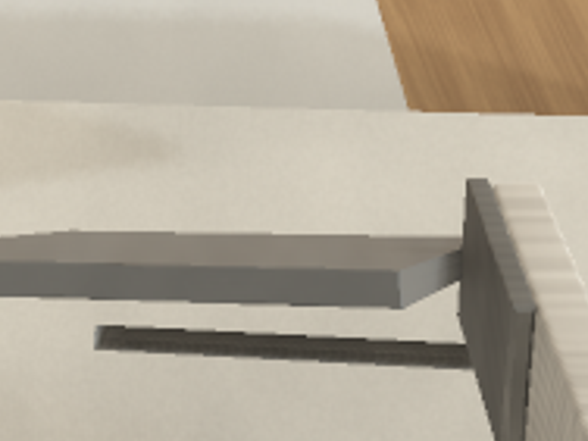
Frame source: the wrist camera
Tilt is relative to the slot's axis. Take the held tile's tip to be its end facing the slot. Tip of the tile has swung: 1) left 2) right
2
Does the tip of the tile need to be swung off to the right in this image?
No.
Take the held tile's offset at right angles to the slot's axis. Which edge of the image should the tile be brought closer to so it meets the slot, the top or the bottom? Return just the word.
bottom
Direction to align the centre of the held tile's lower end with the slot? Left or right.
Right
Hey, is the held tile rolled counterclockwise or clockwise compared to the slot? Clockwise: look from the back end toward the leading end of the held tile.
Counterclockwise
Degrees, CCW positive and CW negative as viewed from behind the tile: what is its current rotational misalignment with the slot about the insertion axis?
2°
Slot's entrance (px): (296, 347)
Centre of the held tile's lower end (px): (273, 245)
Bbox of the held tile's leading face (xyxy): [70, 230, 495, 262]
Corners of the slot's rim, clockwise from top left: (94, 324), (506, 345), (507, 372), (93, 349)
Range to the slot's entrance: 21.8 cm
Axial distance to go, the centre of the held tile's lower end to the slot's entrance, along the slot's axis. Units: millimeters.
Hard to tell from nearly end-on: roughly 0 to 20 mm. A side view would settle it.
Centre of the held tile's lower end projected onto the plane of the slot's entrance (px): (282, 238)
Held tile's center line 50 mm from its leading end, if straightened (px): (233, 275)
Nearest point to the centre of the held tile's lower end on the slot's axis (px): (287, 364)
